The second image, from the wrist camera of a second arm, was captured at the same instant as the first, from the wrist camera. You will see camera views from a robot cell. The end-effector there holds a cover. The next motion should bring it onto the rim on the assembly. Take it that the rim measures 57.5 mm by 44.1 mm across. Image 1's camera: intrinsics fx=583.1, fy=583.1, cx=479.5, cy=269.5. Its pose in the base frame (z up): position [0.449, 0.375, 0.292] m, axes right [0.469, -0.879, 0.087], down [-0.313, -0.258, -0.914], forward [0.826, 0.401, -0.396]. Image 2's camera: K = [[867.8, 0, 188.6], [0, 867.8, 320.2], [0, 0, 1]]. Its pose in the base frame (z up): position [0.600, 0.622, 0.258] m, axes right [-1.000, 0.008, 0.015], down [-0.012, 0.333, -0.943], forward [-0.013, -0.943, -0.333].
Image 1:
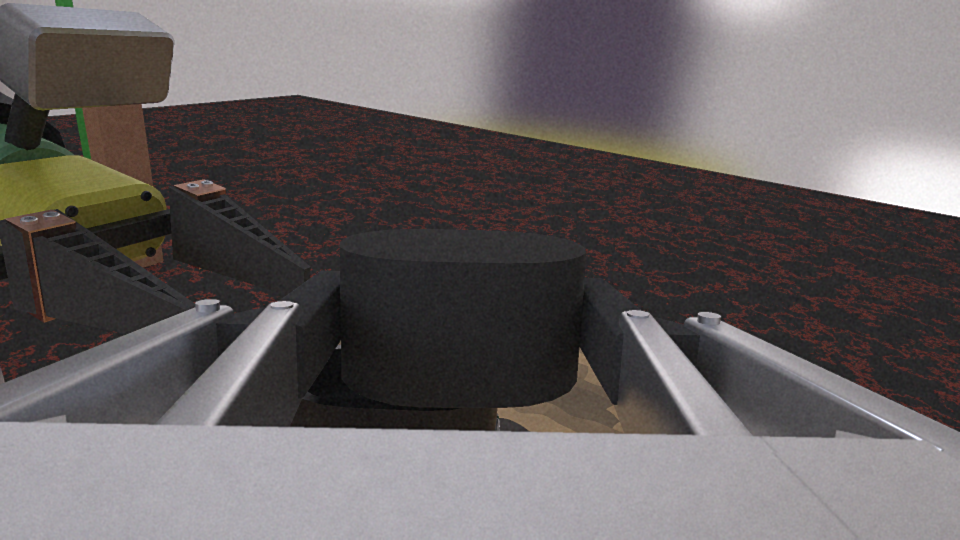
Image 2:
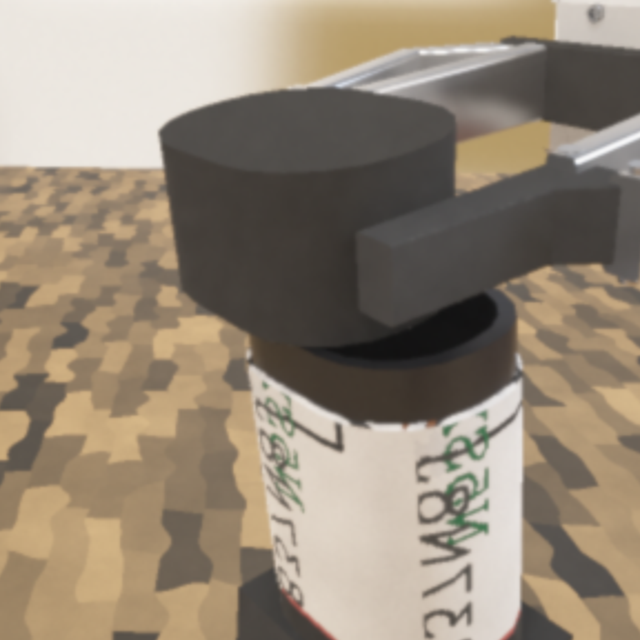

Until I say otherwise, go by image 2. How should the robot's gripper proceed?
Swing the cover's tail end 2 degrees away from the camera, pivoting on its leading end. Shift the cover 12.6 mm right and 12.8 mm toward the camera. Then push it straight on.
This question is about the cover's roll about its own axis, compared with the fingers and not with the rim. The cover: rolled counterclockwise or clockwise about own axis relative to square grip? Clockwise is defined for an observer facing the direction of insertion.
Counterclockwise
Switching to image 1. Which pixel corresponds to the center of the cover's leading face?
[460, 368]
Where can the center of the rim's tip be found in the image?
[393, 372]
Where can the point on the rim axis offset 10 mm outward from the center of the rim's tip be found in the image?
[395, 337]
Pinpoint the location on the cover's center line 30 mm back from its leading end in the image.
[462, 261]
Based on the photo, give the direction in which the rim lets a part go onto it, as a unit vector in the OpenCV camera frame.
[-0.08, 0.97, 0.21]
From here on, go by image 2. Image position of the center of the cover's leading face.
[310, 278]
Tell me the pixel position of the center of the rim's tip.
[372, 304]
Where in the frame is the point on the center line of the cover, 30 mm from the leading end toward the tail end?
[300, 147]
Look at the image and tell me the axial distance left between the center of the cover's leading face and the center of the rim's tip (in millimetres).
1.5 mm
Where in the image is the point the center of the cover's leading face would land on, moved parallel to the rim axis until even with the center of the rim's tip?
[310, 284]
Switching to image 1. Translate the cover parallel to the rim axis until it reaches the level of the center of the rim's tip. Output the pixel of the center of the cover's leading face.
[459, 373]
